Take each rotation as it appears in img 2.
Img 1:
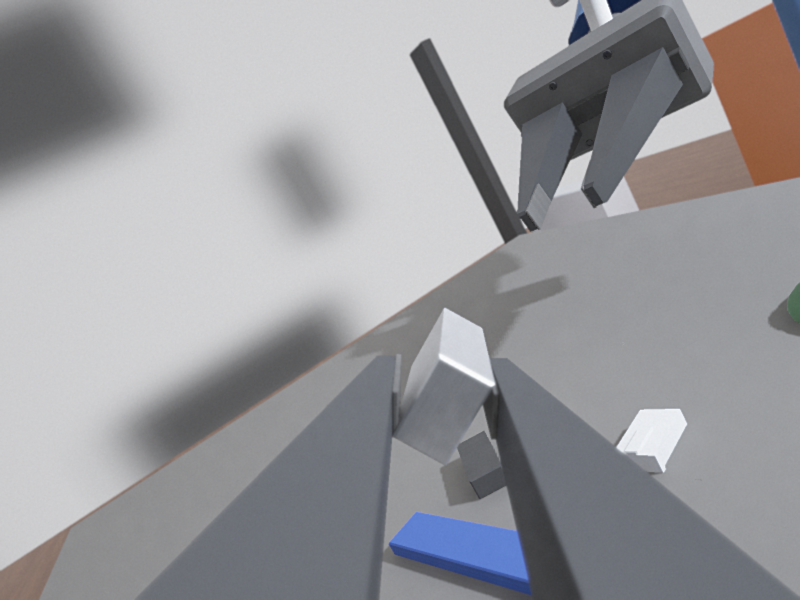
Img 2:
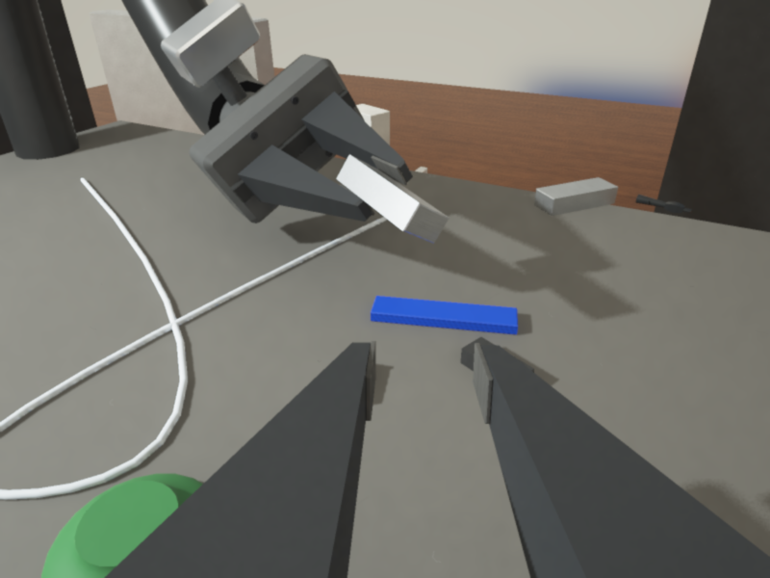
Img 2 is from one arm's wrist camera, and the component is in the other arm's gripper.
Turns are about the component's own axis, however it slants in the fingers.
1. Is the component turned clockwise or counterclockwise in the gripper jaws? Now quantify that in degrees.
counterclockwise, 27°
